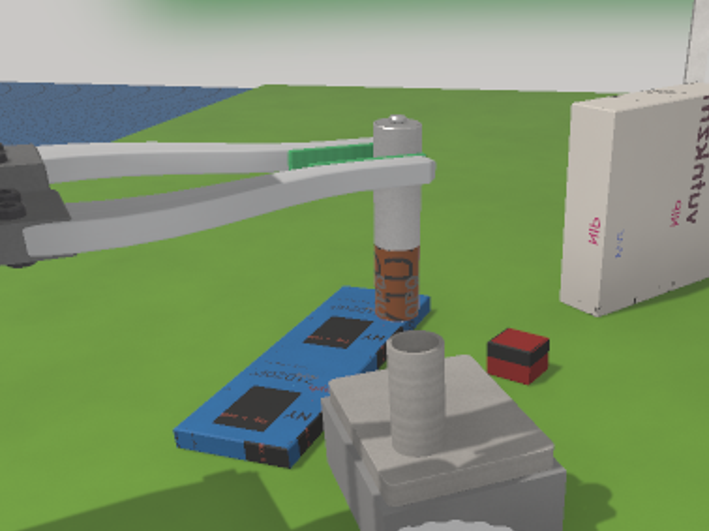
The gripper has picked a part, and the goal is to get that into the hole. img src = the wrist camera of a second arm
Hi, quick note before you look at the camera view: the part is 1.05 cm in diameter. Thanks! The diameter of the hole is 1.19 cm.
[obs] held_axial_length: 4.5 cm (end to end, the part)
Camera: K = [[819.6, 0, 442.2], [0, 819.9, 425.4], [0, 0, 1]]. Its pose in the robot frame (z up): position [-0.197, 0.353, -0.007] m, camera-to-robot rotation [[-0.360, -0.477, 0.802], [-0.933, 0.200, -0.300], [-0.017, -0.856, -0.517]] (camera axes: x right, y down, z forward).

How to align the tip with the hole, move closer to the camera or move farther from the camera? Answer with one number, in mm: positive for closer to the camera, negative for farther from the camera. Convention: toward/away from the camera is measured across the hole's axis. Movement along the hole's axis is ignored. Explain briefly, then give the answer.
Tip at [396, 313], hole at [415, 342]
Gap along the axis ≈ 8.5 mm
Pushed straight in, it lands at [398, 345]
Its miss has a component of 2.7 px closer to the camera
Scale that way ≈ 1.74 px/mm
Offset = 2.7 / 1.74 = 1.6 mm
Final answer: -1.6
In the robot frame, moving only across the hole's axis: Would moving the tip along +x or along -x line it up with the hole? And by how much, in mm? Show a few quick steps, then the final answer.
Move right ≈ 4.2 mm, along [-0.31, -0.95, 0.00]
Move farther from the camera ≈ 1.6 mm, along [0.95, -0.31, 0.00]
x: 4.2 × -0.31 + 1.6 × 0.95 = 0.2 mm
Final answer: +x, 0.2 mm
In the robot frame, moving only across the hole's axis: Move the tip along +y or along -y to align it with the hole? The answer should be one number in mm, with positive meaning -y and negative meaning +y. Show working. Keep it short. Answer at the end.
Move right ≈ 4.2 mm, along [-0.31, -0.95, 0.00]
Move farther from the camera ≈ 1.6 mm, along [0.95, -0.31, 0.00]
y: 4.2 × -0.95 + 1.6 × -0.31 = -4.5 mm
Final answer: 4.5
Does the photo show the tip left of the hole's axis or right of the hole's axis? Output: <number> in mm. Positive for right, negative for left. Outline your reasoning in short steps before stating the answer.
Tip at [396, 313], hole at [415, 342]
Gap along the axis ≈ 8.5 mm
Pushed straight in, it lands at [398, 345]
Its miss has a component of 17.0 px left
Scale that way ≈ 4.05 px/mm
Offset = 17.0 / 4.05 = 4.2 mm
Final answer: -4.2
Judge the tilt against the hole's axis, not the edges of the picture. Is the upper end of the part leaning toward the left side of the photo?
No
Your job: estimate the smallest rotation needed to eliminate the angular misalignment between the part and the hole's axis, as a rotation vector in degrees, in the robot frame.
[-3, 1, 0]
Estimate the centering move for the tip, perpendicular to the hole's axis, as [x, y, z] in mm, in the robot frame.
[0.2, -4.5, 0.0]
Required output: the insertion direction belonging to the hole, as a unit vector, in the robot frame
[0.00, 0.00, -1.00]
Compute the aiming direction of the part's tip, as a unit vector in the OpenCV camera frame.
[-0.03, 0.85, 0.52]
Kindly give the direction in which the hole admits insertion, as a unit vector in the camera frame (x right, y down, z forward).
[0.02, 0.86, 0.52]
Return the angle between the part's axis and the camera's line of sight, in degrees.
66°
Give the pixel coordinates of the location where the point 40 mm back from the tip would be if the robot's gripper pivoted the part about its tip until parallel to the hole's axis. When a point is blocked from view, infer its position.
[388, 141]
